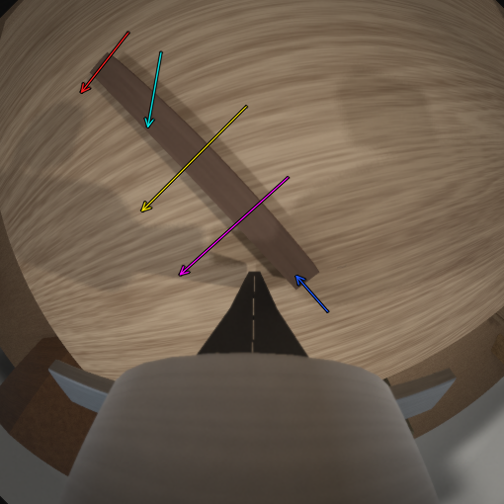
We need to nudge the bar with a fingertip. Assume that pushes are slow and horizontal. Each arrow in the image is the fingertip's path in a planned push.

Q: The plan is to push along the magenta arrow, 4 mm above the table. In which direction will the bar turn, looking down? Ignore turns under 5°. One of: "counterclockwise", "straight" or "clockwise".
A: clockwise
